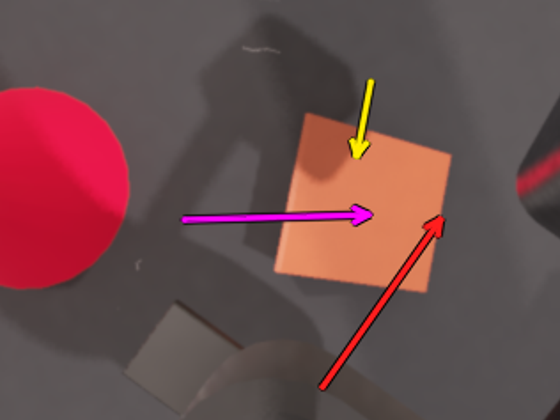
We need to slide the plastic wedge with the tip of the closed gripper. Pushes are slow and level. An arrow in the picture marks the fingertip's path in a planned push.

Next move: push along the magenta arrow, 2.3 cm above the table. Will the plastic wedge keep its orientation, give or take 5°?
No
